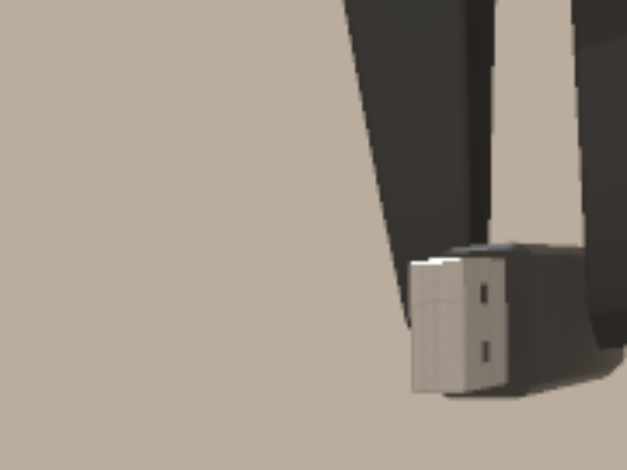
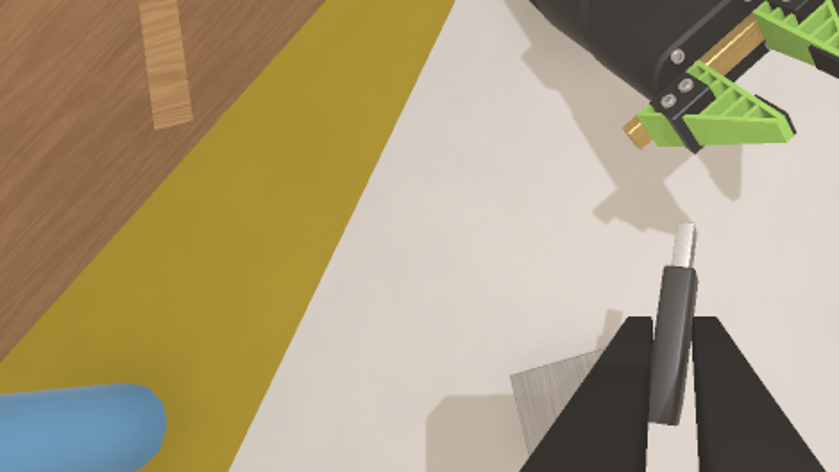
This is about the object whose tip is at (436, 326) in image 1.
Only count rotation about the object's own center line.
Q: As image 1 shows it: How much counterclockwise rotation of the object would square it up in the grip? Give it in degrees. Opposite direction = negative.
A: 5.1
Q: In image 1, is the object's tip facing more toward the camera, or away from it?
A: Toward
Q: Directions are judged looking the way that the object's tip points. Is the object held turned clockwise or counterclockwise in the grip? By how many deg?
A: Counterclockwise, 5.1°
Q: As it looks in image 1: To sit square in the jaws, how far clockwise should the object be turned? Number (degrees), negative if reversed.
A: -5.1
